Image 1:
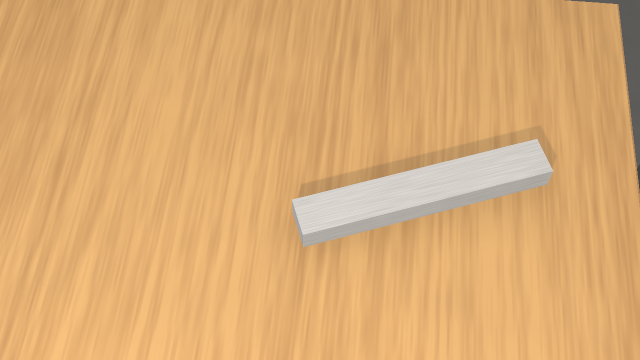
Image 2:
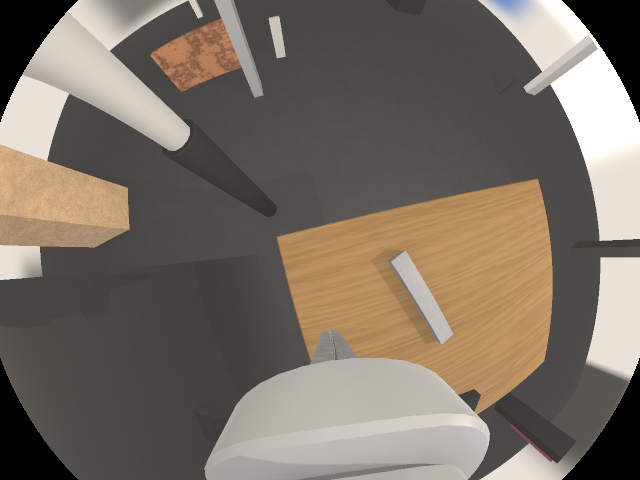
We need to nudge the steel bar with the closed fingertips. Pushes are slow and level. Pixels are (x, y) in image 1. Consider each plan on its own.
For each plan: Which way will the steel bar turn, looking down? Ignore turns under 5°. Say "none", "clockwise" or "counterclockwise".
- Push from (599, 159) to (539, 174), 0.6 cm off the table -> none
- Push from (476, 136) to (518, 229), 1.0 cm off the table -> clockwise
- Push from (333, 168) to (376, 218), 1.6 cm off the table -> counterclockwise
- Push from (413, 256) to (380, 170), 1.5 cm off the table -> clockwise
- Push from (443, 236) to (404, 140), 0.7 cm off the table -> counterclockwise
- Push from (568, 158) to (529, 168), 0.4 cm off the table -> none
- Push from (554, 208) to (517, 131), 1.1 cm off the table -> counterclockwise
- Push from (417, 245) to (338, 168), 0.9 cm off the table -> clockwise
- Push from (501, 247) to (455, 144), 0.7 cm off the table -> counterclockwise
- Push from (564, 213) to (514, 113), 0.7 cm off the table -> counterclockwise
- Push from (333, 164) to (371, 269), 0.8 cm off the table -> counterclockwise
